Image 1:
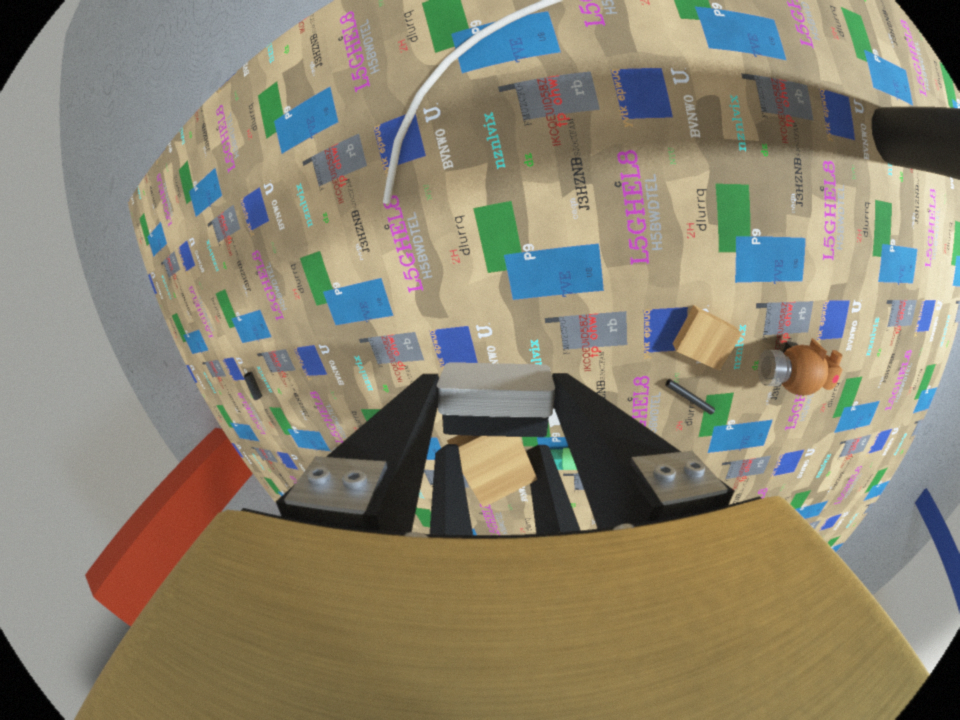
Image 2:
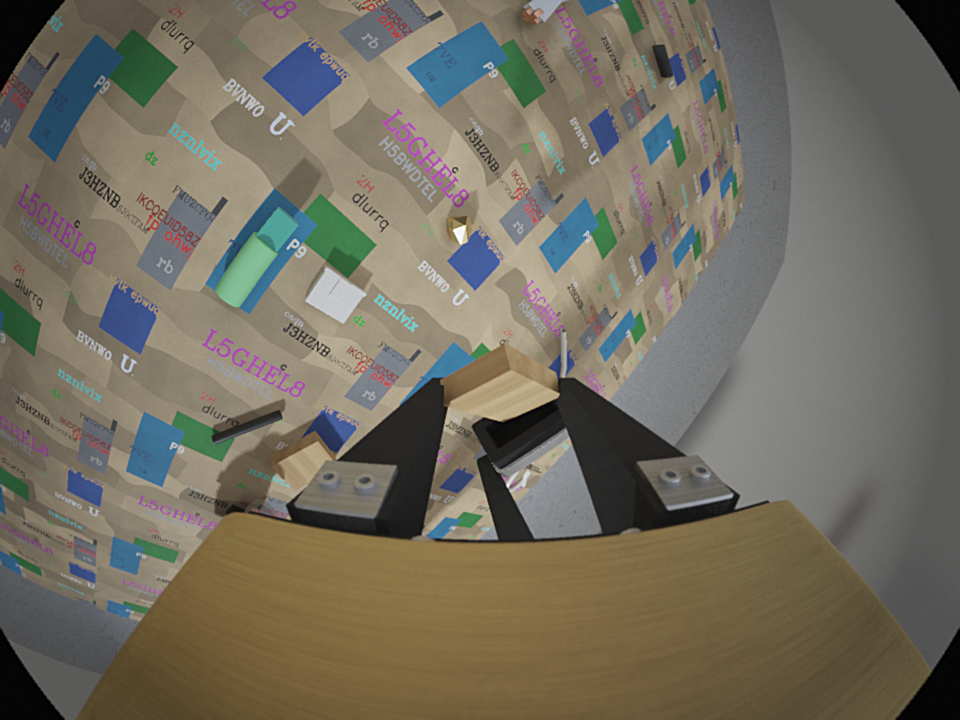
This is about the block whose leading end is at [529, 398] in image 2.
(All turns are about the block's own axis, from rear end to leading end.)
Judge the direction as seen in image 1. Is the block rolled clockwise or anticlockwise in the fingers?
clockwise
